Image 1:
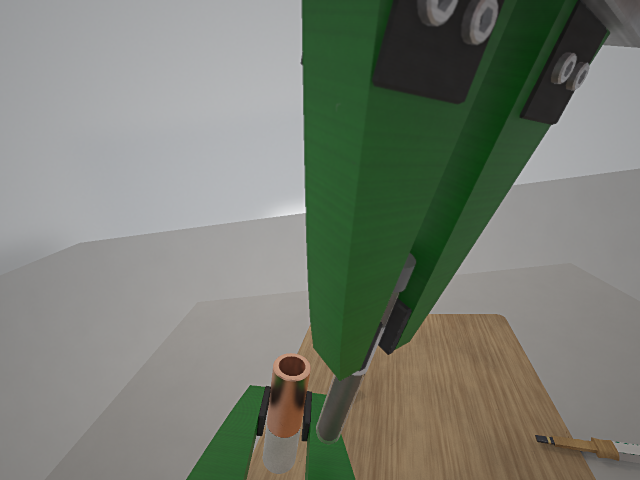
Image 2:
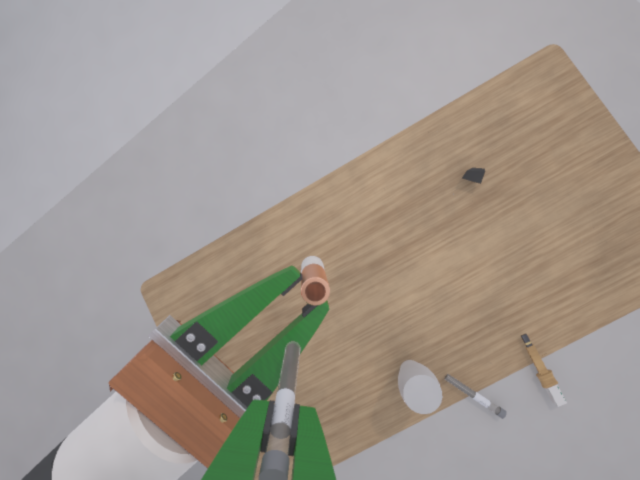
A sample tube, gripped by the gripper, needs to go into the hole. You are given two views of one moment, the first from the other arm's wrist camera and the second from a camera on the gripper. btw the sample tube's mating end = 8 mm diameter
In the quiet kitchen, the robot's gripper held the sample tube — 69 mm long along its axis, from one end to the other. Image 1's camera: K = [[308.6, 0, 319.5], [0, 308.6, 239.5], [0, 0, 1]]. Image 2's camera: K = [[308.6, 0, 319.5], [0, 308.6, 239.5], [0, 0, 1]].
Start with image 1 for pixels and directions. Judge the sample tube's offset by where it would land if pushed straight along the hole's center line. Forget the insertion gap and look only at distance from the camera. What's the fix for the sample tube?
Move it away from the camera.

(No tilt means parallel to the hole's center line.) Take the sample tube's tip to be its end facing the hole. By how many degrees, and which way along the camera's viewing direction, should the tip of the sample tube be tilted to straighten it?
8° toward the camera

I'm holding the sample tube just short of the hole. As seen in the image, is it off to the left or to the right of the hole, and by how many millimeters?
To the right, 16.6 mm

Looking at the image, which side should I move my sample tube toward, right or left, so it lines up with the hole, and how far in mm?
Left, 16.6 mm

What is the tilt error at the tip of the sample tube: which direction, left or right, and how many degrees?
Left, 4°
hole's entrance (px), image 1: [292, 365]
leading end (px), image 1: [327, 432]
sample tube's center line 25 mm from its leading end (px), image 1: [345, 383]
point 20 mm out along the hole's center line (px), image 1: [297, 325]
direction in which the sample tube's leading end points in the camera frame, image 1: [-0.20, 0.86, 0.48]
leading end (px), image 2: [293, 347]
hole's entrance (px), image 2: [315, 291]
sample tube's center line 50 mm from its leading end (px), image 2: [280, 428]
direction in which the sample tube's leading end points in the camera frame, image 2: [0.01, -0.30, 0.95]
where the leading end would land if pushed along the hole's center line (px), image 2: [293, 345]
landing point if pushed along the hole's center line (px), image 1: [326, 436]

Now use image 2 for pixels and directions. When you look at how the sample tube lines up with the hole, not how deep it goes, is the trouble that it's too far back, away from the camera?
Yes
